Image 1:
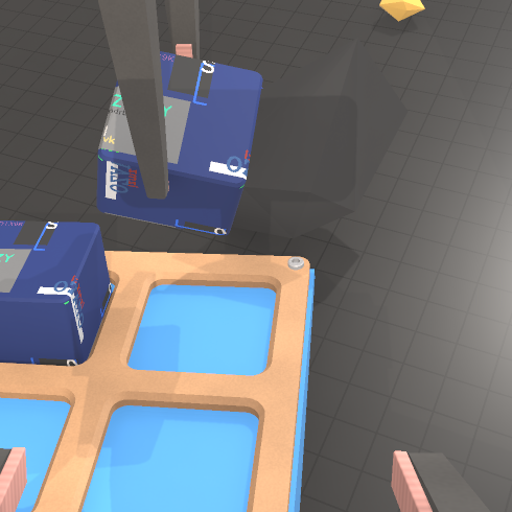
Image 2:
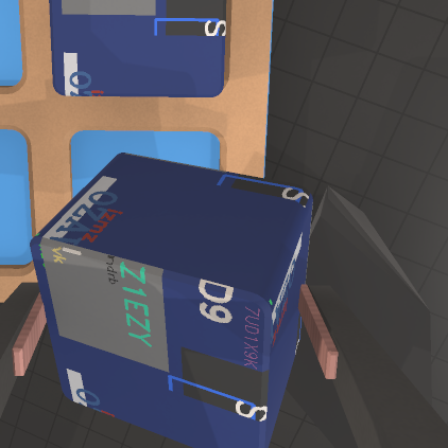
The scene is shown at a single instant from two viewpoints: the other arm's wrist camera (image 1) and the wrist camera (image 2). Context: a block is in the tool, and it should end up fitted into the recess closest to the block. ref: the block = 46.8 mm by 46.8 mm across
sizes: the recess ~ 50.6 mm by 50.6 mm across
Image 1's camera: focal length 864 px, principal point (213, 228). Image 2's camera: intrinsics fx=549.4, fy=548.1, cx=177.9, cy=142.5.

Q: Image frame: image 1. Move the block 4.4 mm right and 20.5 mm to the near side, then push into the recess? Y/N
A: No. Swing the block's tail end 9 degrees left and 27 degrees to the far side, pivoting on its leading end. Then make that move, and push it straight in.

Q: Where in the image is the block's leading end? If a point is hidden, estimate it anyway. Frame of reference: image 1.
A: (174, 169)

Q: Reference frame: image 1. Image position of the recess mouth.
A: (203, 319)

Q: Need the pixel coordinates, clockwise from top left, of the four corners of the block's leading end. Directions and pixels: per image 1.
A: (125, 107), (244, 132), (226, 237), (97, 210)

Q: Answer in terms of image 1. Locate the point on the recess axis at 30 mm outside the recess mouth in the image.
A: (196, 256)

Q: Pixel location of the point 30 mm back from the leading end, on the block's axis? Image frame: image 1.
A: (182, 120)

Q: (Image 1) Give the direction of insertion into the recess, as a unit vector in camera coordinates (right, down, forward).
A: [0.08, 0.81, 0.59]

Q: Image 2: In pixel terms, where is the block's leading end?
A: (209, 248)

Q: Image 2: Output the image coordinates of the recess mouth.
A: (144, 204)

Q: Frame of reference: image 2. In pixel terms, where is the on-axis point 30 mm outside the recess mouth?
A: (138, 241)

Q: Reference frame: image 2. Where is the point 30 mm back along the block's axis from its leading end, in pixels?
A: (156, 341)

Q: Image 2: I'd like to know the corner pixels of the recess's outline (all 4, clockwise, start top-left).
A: (67, 131), (221, 133), (217, 273), (72, 272)

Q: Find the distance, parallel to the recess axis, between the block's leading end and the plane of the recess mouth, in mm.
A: 53.9 mm

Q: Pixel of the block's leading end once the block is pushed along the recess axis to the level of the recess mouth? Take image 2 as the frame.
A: (200, 179)

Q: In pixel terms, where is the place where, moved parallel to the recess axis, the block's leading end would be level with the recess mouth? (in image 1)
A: (188, 286)

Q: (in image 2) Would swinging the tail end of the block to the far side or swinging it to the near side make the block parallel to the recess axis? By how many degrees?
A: Near side, 17 degrees

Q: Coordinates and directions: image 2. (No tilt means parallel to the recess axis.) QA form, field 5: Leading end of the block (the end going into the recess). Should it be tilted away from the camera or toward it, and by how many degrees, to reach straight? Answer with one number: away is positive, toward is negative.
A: 17°
